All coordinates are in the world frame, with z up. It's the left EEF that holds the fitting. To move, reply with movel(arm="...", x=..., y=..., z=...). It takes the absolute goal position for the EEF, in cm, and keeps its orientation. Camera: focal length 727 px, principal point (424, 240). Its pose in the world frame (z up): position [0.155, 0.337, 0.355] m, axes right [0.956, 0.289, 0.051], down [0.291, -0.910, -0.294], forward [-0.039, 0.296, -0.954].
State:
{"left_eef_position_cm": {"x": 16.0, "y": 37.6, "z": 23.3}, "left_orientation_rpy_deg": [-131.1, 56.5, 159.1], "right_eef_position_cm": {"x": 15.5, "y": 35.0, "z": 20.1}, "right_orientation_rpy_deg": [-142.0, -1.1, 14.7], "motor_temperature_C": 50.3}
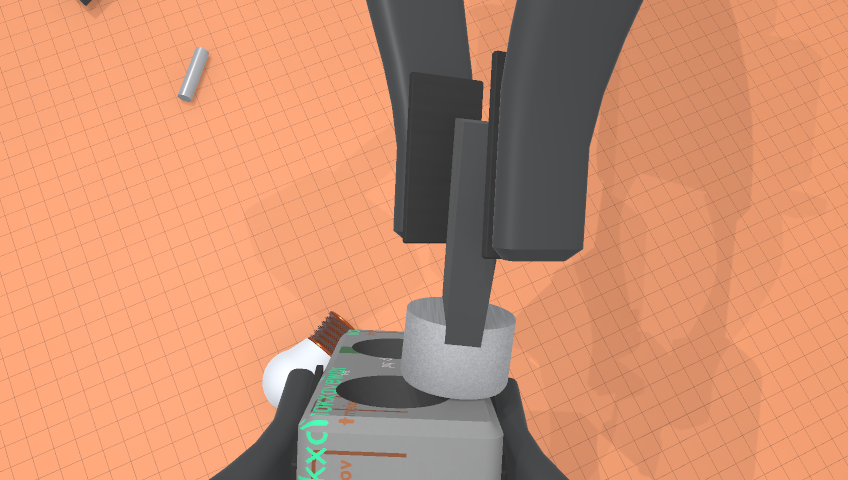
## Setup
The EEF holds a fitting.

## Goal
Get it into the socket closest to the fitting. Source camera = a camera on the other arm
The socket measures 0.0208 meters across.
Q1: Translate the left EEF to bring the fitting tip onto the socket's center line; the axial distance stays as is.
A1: movel(arm="left", x=15.0, y=37.2, z=23.6)
